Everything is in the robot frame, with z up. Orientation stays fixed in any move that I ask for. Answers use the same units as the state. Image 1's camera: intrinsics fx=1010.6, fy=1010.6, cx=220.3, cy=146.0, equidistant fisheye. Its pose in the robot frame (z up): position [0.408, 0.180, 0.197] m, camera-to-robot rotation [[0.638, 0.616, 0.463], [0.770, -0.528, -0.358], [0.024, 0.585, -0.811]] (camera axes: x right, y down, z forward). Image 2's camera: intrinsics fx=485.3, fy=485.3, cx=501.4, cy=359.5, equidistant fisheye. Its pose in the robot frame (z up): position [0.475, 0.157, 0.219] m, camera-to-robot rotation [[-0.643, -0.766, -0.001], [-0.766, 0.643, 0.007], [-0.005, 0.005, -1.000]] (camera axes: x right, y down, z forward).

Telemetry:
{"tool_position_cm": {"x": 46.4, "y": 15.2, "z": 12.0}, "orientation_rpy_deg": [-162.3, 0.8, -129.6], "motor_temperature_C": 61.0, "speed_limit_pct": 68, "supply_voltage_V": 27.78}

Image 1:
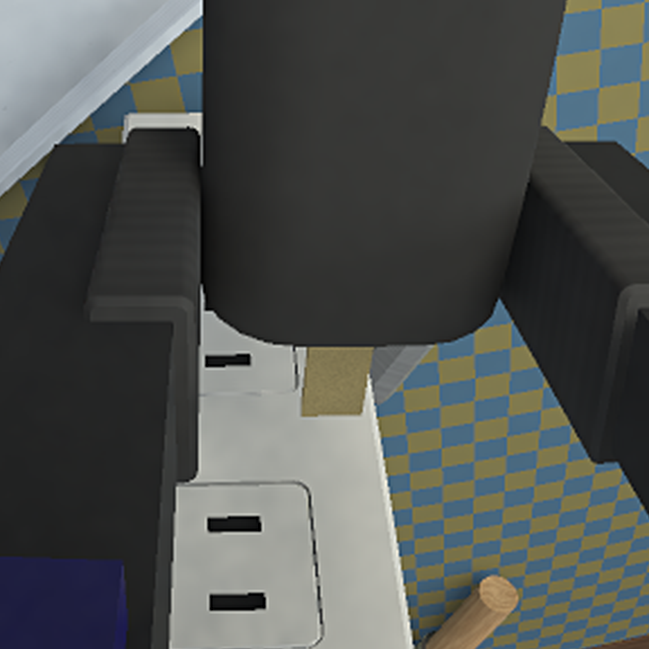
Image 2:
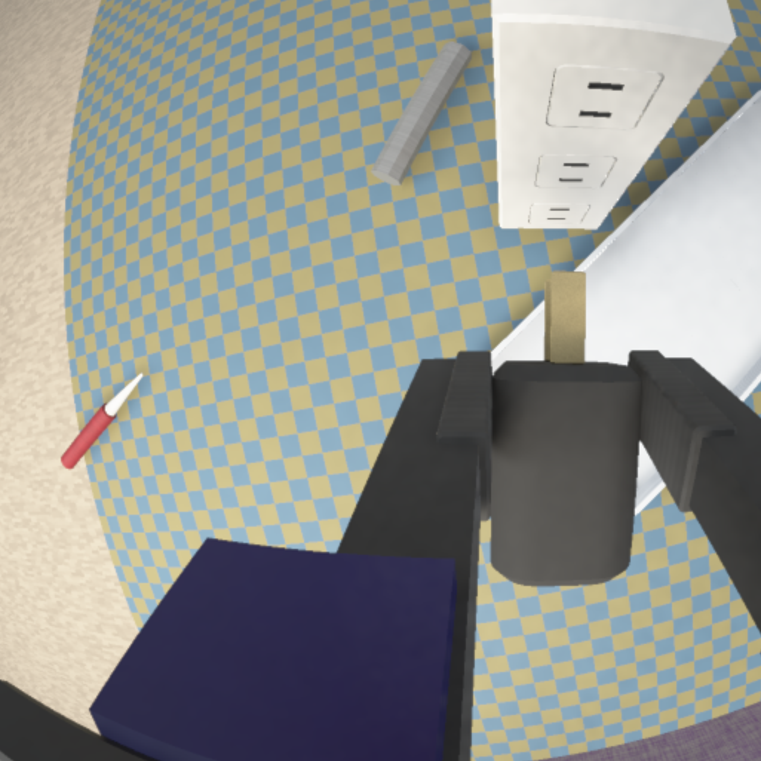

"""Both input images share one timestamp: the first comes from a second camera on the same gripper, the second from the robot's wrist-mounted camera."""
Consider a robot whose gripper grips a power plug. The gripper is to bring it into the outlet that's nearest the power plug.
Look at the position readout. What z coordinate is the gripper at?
12.0 cm
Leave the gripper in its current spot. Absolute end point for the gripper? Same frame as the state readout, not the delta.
{"x": 46.4, "y": 15.2, "z": 12.0}
